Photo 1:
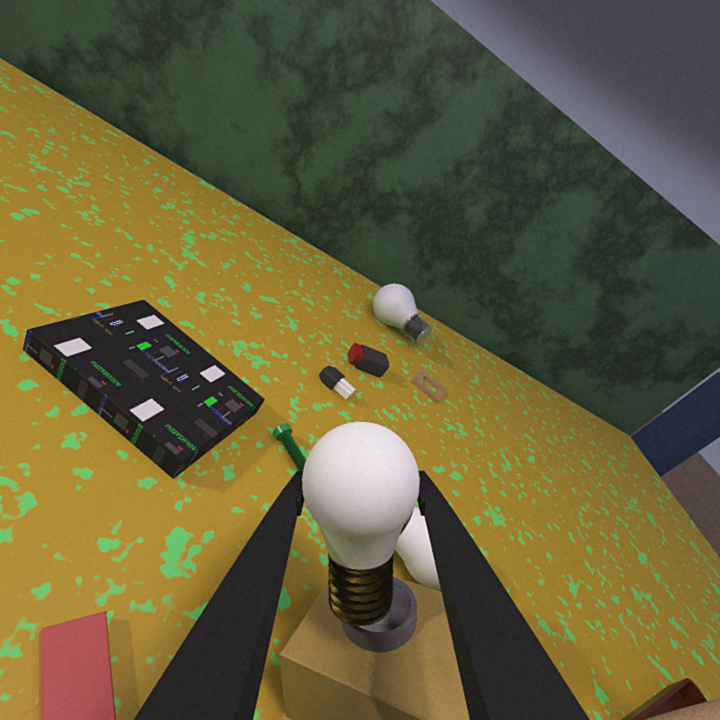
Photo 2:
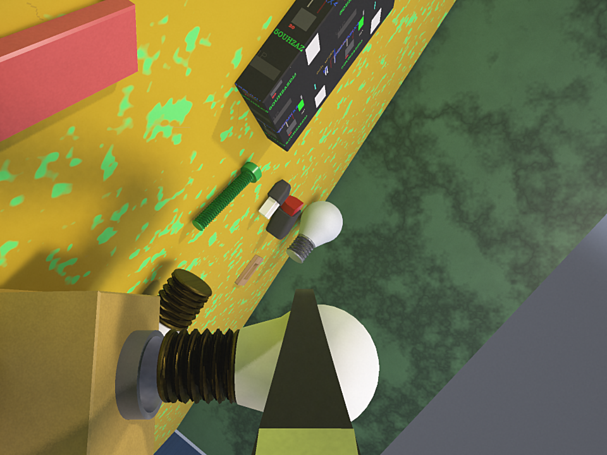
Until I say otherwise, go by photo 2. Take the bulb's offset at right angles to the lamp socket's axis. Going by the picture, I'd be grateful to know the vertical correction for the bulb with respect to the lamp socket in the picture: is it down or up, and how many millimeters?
Down, 2.8 mm

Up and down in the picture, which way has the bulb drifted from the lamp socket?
Up

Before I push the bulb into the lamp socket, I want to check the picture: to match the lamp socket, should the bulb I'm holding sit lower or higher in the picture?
lower

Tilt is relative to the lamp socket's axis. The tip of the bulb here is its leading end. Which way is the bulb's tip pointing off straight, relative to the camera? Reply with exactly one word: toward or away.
toward

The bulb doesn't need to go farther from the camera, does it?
Yes, it does.

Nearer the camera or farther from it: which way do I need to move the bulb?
Farther from it.
